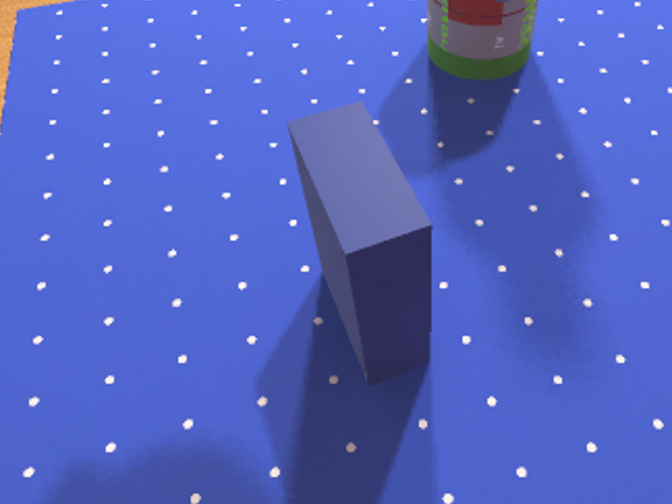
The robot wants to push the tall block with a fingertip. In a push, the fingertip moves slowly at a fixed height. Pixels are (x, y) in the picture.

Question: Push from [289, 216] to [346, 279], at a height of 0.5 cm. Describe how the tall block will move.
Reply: It slides along with almost no turn.
